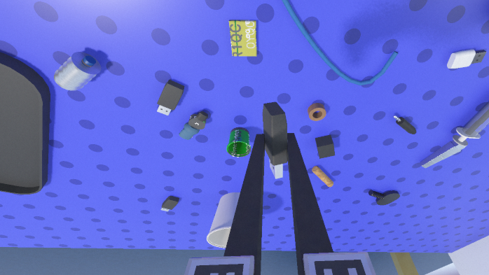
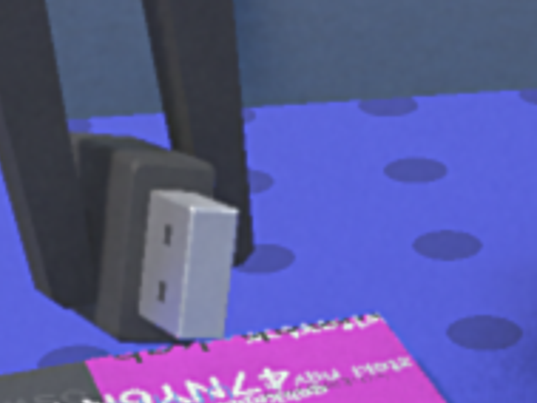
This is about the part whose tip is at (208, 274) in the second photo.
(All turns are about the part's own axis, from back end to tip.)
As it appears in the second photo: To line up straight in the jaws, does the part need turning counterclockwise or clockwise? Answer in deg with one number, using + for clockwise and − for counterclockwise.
-17
